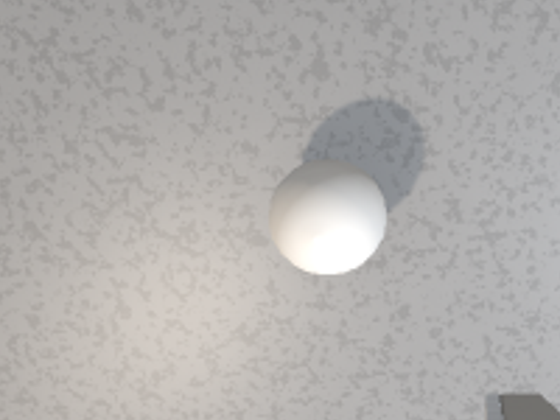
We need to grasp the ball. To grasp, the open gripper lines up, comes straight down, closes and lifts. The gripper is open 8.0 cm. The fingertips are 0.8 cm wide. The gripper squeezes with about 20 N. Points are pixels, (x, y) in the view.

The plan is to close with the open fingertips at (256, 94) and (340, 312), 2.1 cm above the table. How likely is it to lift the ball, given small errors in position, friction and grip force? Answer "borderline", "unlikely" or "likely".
borderline
